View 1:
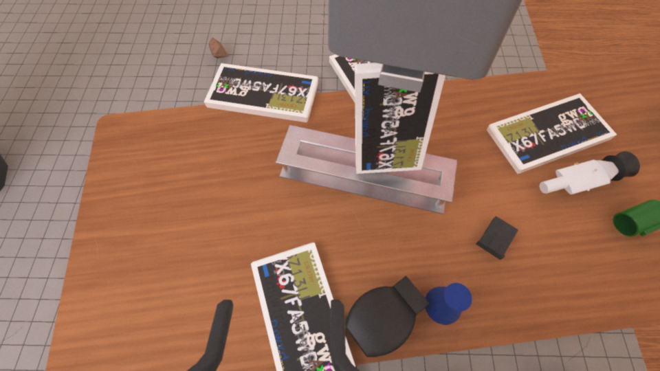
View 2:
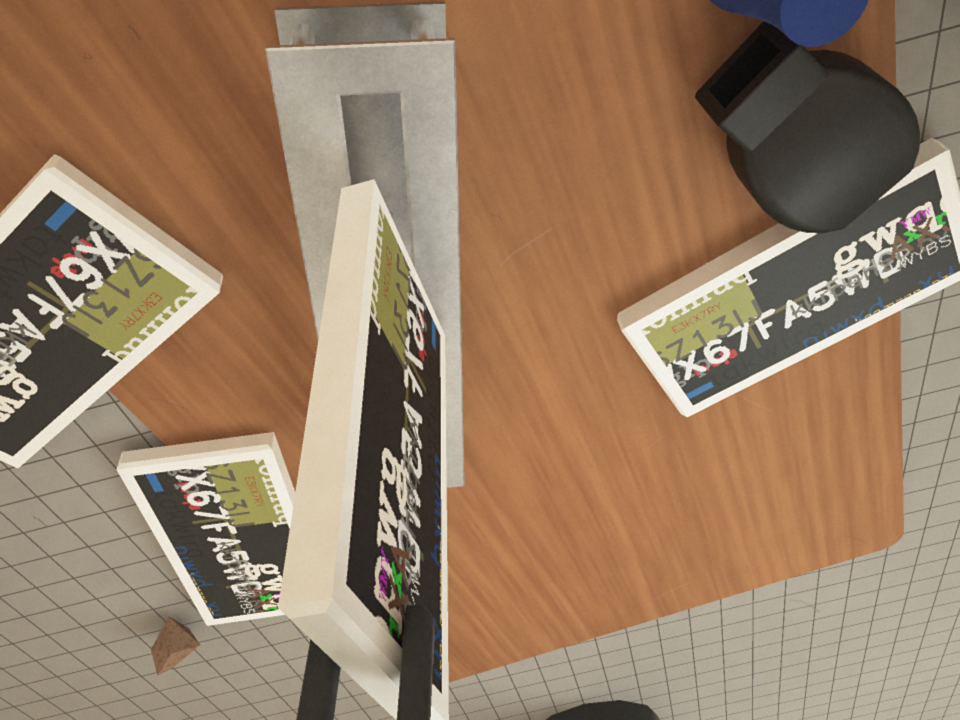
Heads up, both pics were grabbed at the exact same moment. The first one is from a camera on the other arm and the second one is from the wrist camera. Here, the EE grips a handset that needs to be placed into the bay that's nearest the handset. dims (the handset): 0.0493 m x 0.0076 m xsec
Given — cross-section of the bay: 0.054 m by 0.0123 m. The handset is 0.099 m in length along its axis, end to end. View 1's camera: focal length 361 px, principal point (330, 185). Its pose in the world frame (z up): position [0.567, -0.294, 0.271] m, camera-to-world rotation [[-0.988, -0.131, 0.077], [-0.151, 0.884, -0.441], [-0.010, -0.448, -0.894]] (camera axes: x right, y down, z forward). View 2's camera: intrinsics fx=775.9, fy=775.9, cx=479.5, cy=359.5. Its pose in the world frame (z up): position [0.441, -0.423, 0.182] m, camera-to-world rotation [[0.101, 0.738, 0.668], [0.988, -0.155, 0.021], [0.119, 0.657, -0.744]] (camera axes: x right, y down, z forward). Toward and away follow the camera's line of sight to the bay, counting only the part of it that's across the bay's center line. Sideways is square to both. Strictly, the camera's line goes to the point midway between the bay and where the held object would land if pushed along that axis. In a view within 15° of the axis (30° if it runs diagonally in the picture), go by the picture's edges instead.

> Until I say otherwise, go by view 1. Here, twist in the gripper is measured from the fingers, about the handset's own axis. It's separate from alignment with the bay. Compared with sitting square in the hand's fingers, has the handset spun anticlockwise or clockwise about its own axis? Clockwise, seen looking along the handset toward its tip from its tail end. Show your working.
Across its tip, its midline runs from (357, 170) to (418, 166)
Square in the fingers, that would run from (358, 163) to (418, 173)
So it's rolled about 16° anticlockwise
=> Anticlockwise
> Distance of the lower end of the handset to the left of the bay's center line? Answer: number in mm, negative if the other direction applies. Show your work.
Tip at (388, 168), bay at (406, 170)
Gap along the axis ≈ 1.7 mm
Pushed straight in, it lands at (387, 169)
Its miss has a component of 17.9 px to the left
Scale that way ≈ 1.31 px/mm
Offset = 17.9 / 1.31 = 13.7 mm
=> 13.7
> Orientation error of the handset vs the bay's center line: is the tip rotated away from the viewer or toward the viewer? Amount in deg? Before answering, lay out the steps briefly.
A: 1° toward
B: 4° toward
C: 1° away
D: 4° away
Tip at (388, 168)
50 mm back along its center line: (393, 124)
If it were straight, that would be at (398, 130)
The difference has a component of 4.6 px away from the viewer
At about 1.26 px/mm, that's 4.6 / 1.26 = 3.7 mm
Its tail end leans asin(3.7 / 50) = 4° that way, so its tip points toward the viewer
=> B
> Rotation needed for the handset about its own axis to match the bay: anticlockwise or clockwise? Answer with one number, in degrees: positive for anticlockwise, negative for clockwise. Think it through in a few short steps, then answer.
Across its tip, its midline runs from (357, 170) to (418, 166)
Matched to the bay, that would run from (358, 163) to (418, 173)
So it's rolled about 16° anticlockwise
=> -16
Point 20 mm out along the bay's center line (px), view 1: (411, 157)
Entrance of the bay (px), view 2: (381, 210)
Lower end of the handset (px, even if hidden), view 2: (398, 265)
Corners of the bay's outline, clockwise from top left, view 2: (339, 97), (400, 94), (414, 303), (365, 306)
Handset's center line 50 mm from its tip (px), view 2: (389, 428)
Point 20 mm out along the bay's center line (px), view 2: (383, 260)
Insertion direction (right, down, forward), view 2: [-0.12, -0.66, 0.74]
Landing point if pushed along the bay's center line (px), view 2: (397, 261)
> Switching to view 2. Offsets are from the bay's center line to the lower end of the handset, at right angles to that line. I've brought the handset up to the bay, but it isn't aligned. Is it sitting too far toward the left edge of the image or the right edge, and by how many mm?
The right edge, 3.1 mm
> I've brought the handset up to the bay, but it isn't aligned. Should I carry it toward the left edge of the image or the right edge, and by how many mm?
The left edge, 3.1 mm
